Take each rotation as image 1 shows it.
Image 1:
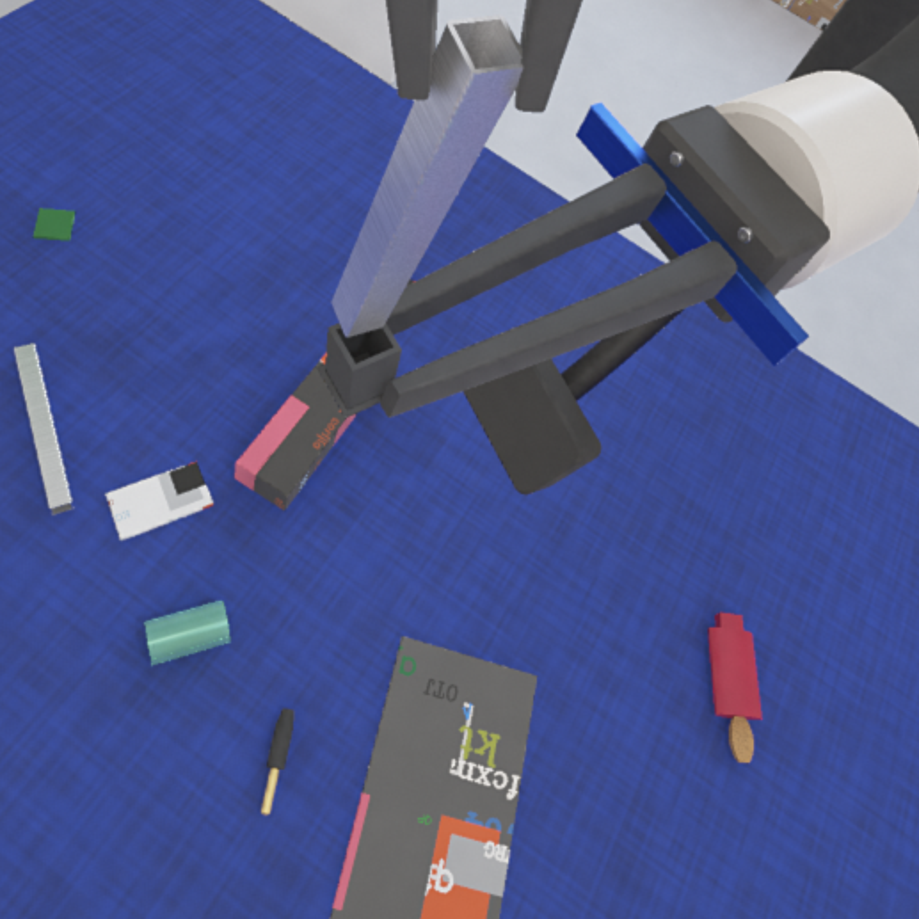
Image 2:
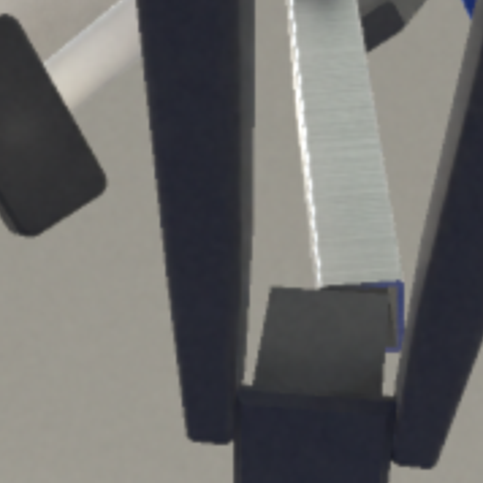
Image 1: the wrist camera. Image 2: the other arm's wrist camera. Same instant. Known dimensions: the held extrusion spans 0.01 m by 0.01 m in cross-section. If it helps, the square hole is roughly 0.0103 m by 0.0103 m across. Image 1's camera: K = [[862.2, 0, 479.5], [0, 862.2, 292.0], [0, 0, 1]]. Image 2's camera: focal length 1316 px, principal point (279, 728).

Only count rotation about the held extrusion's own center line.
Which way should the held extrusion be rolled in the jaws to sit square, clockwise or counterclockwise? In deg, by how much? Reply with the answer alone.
clockwise, 29.8°
